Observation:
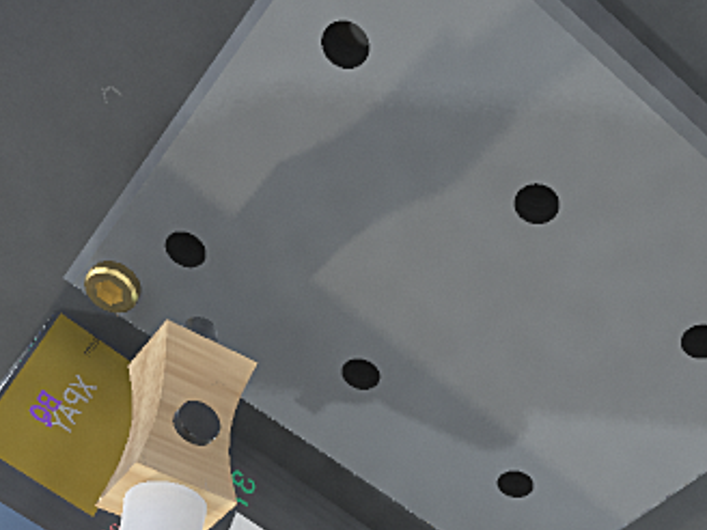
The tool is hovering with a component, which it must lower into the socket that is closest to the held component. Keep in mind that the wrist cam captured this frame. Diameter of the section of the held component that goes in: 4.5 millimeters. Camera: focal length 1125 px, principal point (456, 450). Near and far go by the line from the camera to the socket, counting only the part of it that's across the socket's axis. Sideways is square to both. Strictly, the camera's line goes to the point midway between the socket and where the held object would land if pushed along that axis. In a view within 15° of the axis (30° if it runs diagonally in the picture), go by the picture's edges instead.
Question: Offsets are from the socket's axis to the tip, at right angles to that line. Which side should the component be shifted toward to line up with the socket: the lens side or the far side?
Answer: the lens side
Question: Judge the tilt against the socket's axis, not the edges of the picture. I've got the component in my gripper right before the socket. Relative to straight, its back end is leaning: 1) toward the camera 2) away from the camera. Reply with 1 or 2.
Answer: 2
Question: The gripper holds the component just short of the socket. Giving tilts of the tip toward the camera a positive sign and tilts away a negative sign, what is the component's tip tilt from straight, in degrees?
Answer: +5°
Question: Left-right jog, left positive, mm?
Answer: 6.0 mm
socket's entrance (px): (185, 249)
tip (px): (199, 327)
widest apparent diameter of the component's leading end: 32 px
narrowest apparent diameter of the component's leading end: 21 px
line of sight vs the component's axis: 48°
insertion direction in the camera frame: [0.14, -0.66, 0.74]
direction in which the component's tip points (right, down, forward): [0.00, -0.79, 0.61]
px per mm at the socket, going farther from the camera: 6.4
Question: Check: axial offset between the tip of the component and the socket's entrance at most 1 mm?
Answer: no
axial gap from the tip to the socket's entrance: 6.0 mm
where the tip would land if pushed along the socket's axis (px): (214, 300)
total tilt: 13°
